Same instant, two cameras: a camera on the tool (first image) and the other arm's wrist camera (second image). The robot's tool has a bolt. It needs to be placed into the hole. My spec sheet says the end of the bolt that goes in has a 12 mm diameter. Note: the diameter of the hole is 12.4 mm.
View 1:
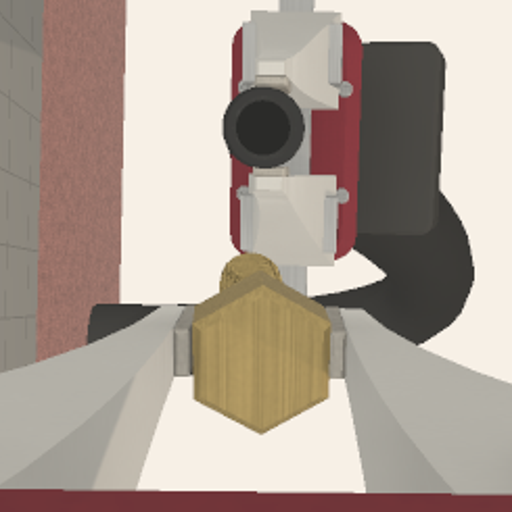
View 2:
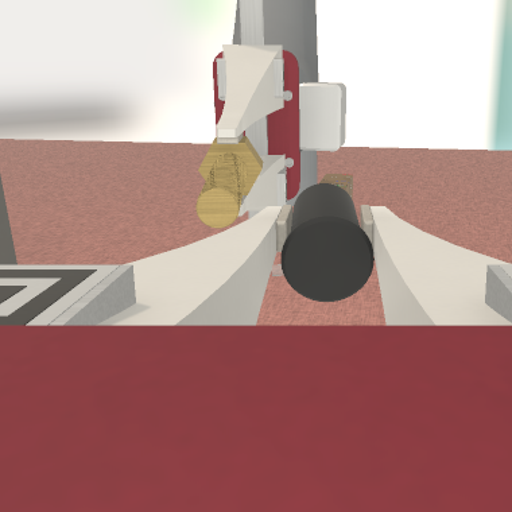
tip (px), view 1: (250, 281)
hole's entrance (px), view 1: (264, 128)
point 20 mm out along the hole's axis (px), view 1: (266, 128)
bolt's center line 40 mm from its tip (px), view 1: (259, 344)
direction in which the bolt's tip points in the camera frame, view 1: [-0.09, -0.25, 0.96]
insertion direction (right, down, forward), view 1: [-0.06, -0.21, 0.98]
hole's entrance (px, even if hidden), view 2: (324, 212)
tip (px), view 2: (217, 209)
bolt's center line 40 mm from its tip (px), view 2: (230, 168)
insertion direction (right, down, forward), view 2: [0.05, 0.31, -0.95]
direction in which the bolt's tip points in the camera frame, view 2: [0.09, 0.34, -0.94]
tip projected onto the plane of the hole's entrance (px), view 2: (209, 223)
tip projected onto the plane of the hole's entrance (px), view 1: (250, 271)
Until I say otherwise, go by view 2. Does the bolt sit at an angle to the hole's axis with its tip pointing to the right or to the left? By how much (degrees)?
right, 3 degrees
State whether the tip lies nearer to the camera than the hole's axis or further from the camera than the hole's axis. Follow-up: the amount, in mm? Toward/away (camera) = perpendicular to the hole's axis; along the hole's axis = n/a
further, 10 mm
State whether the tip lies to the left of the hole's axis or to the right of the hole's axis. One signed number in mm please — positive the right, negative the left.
-27
